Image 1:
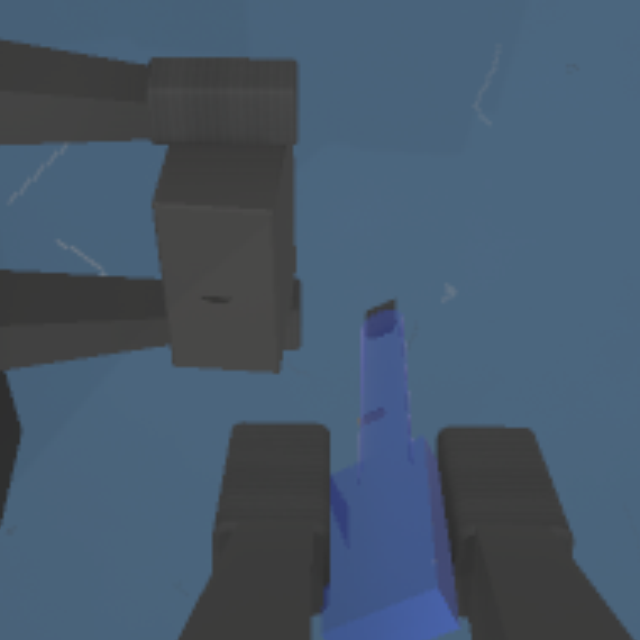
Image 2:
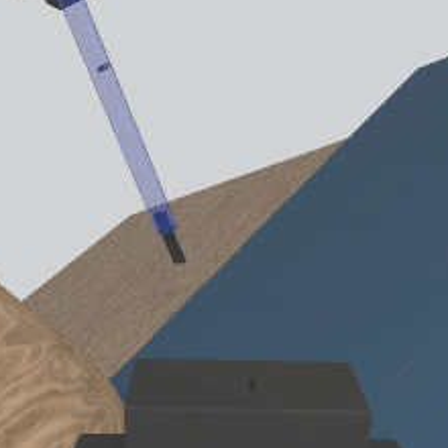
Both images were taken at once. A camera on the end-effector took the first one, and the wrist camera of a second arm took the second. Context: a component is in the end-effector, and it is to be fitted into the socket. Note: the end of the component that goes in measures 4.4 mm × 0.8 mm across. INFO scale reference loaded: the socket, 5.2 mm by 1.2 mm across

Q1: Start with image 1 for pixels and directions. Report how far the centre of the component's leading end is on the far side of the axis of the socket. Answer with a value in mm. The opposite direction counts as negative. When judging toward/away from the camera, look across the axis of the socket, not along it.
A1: -13.7
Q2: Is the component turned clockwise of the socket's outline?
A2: No.
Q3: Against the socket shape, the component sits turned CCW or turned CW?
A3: CCW
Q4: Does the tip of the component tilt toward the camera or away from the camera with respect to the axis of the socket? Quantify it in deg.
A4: away, 23°
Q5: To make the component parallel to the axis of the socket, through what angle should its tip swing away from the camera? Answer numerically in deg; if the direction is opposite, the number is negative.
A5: -23
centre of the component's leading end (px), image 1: (381, 307)
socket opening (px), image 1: (216, 300)
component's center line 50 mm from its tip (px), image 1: (386, 501)
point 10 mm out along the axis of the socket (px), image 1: (205, 350)
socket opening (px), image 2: (252, 384)
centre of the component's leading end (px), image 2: (180, 262)
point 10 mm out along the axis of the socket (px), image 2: (256, 316)
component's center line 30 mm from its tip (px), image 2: (103, 76)
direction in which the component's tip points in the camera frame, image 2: [0.37, 0.85, 0.37]
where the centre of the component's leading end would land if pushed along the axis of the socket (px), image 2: (180, 322)
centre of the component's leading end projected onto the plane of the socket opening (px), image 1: (385, 254)
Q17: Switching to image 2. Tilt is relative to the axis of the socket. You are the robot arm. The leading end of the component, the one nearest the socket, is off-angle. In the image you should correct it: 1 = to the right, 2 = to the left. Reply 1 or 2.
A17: 2
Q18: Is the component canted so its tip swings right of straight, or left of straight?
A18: Right
